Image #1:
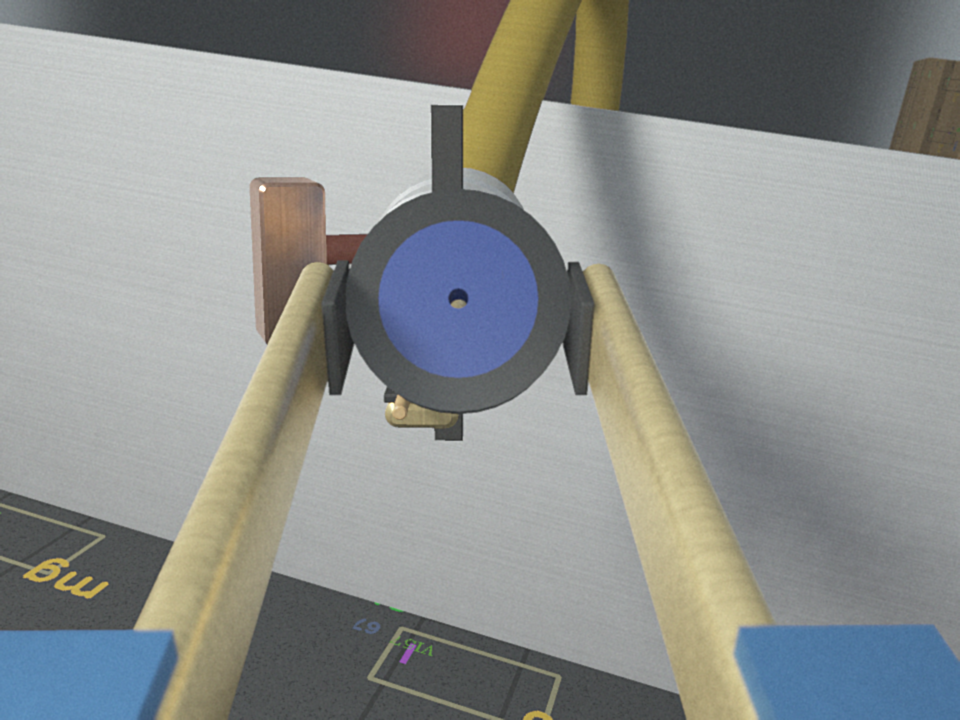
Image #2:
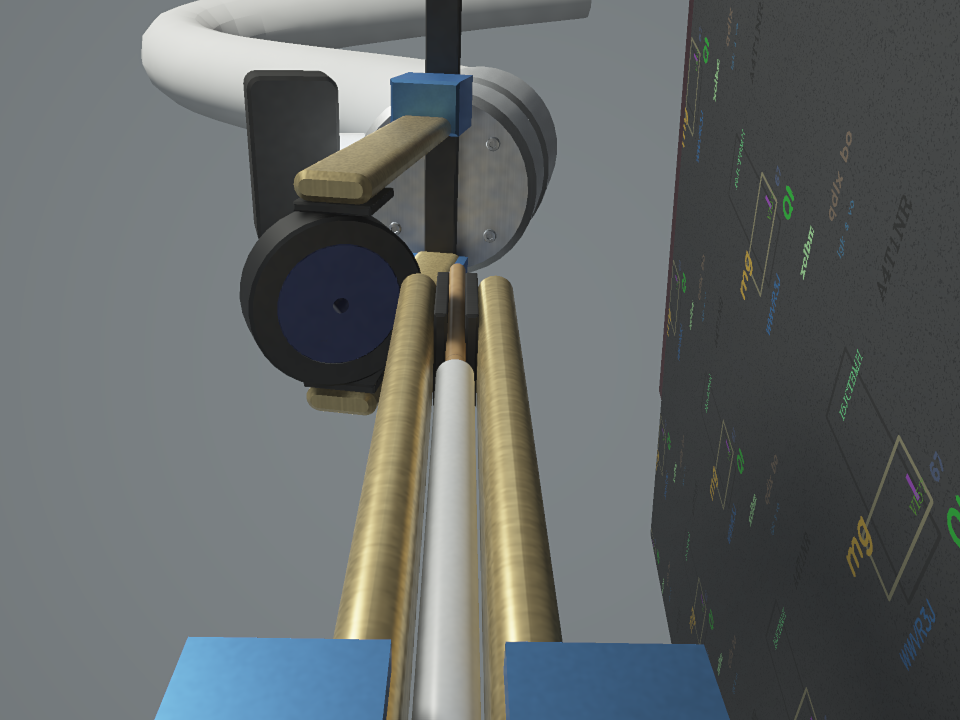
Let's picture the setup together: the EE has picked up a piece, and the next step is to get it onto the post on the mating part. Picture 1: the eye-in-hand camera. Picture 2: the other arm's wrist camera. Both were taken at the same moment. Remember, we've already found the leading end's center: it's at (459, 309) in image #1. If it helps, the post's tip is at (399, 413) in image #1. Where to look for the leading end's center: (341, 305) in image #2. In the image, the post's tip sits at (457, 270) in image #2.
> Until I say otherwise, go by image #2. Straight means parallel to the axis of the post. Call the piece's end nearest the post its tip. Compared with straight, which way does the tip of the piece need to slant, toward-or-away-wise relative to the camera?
Away from the camera

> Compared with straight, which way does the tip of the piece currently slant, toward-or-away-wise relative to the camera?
Toward the camera

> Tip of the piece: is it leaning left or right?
Right.

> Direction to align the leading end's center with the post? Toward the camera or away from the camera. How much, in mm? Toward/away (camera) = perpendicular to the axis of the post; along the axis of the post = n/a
toward, 19 mm

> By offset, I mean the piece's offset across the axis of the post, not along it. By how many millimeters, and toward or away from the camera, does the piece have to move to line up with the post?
19 mm toward the camera.
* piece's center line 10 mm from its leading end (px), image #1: (458, 300)
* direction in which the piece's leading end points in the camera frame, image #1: [-0.01, 0.12, 0.99]
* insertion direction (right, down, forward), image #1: [0.02, -0.30, 0.96]
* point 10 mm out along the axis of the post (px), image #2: (458, 254)
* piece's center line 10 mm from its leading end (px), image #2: (329, 291)
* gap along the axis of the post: 12 mm
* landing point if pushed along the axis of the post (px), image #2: (333, 326)
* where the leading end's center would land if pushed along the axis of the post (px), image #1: (461, 296)
